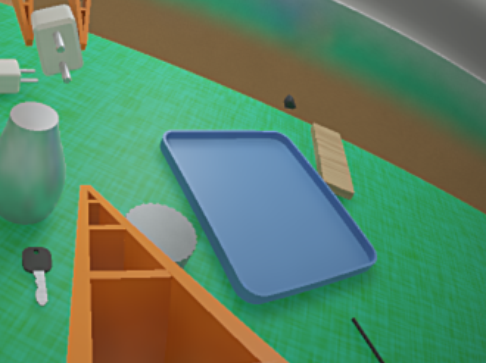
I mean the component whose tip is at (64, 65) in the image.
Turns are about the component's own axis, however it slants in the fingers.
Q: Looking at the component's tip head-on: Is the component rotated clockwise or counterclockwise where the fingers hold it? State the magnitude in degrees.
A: 19° counterclockwise

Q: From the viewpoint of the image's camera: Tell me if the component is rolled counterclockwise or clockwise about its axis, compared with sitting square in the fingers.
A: counterclockwise

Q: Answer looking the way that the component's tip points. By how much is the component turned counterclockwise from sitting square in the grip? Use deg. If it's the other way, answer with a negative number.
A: -19

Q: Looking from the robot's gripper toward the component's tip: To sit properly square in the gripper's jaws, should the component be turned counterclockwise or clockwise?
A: counterclockwise
